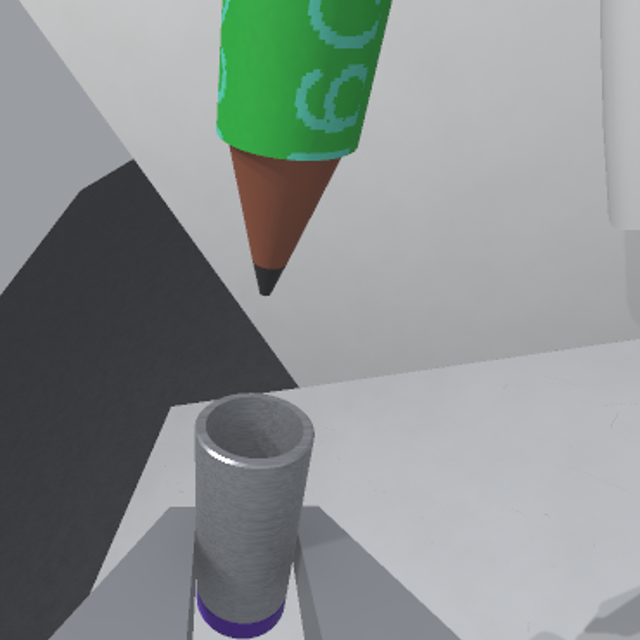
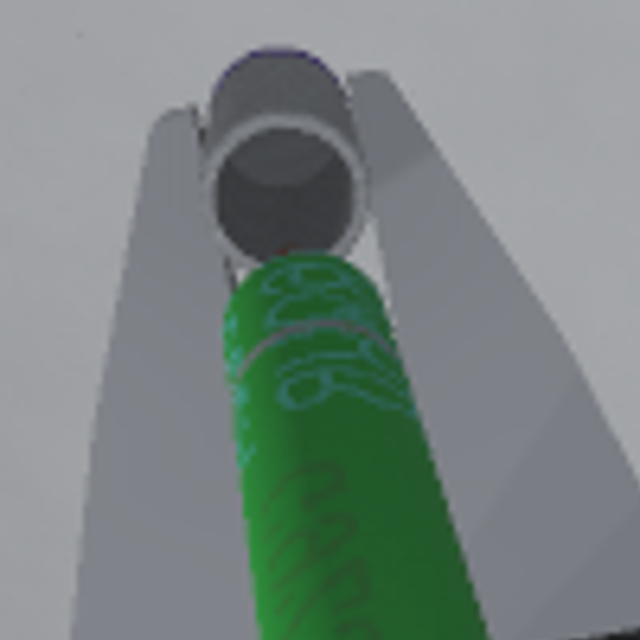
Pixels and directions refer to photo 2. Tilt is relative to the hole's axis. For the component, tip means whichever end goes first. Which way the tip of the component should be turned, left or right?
It should be turned to the right.
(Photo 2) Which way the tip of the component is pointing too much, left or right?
It points too much to the left.
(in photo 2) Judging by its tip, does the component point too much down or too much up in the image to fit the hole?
up
